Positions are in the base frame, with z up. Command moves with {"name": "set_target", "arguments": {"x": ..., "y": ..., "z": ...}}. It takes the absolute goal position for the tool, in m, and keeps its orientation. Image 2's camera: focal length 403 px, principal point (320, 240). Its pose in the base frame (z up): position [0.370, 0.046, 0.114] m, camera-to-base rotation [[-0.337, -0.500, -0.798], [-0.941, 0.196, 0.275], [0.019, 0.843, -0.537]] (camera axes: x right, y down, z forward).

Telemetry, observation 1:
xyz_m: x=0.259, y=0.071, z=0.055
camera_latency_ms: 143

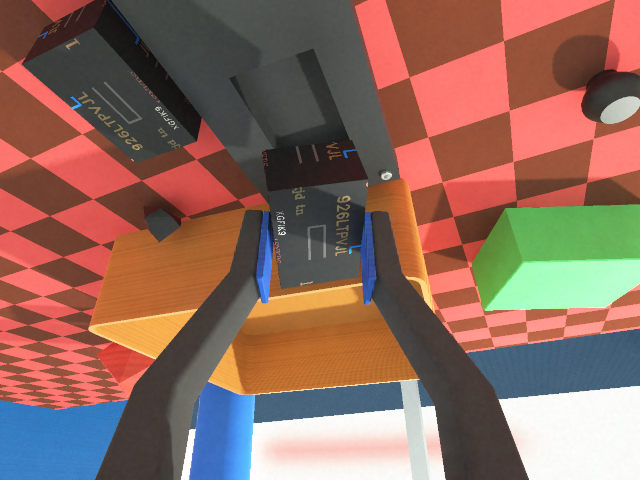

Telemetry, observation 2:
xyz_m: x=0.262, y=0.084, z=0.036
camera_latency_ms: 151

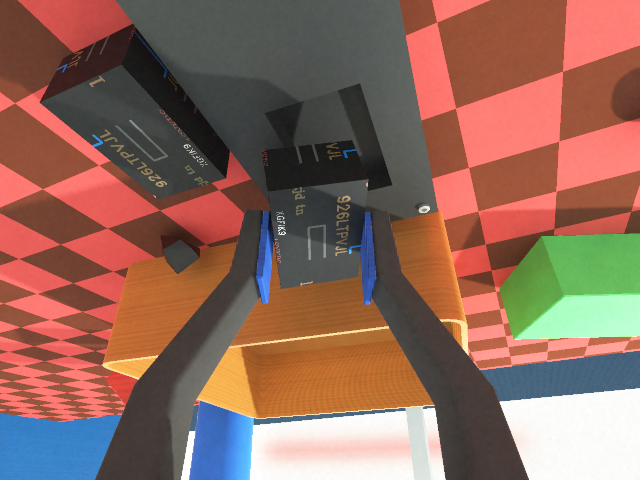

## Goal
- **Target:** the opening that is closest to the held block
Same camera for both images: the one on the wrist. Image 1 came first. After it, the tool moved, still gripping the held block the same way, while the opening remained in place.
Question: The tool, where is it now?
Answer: x=0.262, y=0.084, z=0.036
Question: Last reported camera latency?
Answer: 151 ms
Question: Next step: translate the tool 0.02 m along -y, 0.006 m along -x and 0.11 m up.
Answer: {"name": "set_target", "arguments": {"x": 0.256, "y": 0.064, "z": 0.146}}
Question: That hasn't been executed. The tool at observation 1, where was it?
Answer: x=0.259, y=0.071, z=0.055
